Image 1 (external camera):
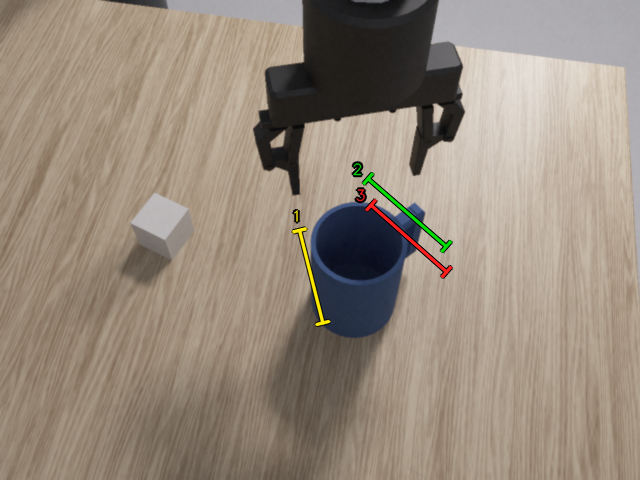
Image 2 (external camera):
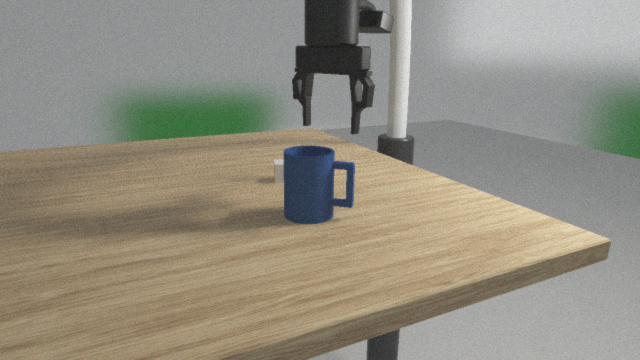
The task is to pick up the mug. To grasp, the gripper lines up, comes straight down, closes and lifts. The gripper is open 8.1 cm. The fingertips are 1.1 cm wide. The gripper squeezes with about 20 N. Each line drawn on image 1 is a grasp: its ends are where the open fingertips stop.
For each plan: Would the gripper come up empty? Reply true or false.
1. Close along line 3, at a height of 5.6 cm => false
